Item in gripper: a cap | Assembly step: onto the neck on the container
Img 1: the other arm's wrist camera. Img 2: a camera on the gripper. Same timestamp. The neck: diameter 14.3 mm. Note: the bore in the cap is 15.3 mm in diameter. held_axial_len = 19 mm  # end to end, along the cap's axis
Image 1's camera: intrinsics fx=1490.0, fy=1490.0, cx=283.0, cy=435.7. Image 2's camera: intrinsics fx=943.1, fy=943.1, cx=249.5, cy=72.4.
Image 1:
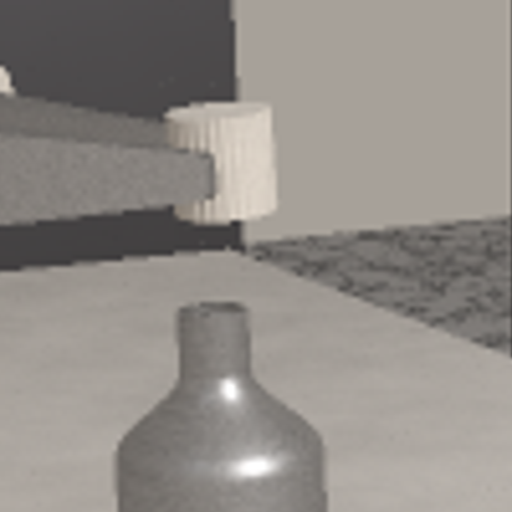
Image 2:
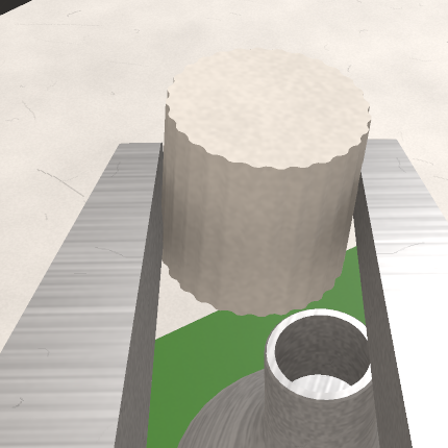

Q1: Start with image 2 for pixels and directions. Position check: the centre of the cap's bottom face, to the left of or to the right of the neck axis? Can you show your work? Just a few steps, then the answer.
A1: Lower end at (252, 245), neck at (322, 352)
Gap along the axis ≈ 18.3 mm
Pushed straight on, it lands at (254, 354)
Its miss has a component of 67.8 px to the left
Scale that way ≈ 8.23 px/mm
Offset = 67.8 / 8.23 = 8.2 mm
Final answer: left
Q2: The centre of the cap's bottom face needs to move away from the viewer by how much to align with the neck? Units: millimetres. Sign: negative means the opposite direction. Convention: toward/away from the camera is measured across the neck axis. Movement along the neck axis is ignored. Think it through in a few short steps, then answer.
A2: Image 2: lower end at (252, 245), neck at (322, 352)
Image 1: lower end at (226, 210), neck at (212, 309)
Let g be the gap along the axis, d the offset away from image 2's camera, and s the offset to the right in image 2
s ≈ -8.2 mm
In image 2 it looks 10.8 mm out along the axis: 0.63 g + 0.77 d + 0.04 s = 10.8
In image 1 it looks 19.3 mm out along the axis: 0.98 g - 0.1 d - 0.17 s = 19.3
Solving: g = 18.2 mm, d = -0.5 mm
Final answer: 0.5
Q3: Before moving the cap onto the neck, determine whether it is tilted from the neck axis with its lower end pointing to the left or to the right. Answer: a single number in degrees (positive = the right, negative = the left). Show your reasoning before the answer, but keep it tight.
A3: Lower end at (252, 245)
10 mm back along its center line: (260, 176)
If it were straight, that would be at (251, 176)
The difference has a component of 9.4 px to the right
At about 9.54 px/mm, that's 9.4 / 9.54 = 1.0 mm
Its top leans asin(1.0 / 10) = 6° that way, so its lower end points to the left
Final answer: -6
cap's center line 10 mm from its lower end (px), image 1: (222, 159)
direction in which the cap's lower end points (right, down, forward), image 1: [0.07, 0.93, 0.37]
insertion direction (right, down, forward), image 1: [0.04, 0.96, 0.28]
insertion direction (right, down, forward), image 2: [0.02, 0.83, 0.56]
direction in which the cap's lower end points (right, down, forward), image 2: [-0.08, 0.83, 0.55]
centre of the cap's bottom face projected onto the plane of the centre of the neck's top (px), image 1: (231, 301)
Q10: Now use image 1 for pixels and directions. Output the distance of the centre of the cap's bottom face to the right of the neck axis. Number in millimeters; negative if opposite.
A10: 3.8
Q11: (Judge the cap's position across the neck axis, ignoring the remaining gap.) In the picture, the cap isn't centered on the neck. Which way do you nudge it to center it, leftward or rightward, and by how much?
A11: Leftward, 3.8 mm
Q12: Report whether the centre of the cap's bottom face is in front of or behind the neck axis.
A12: behind
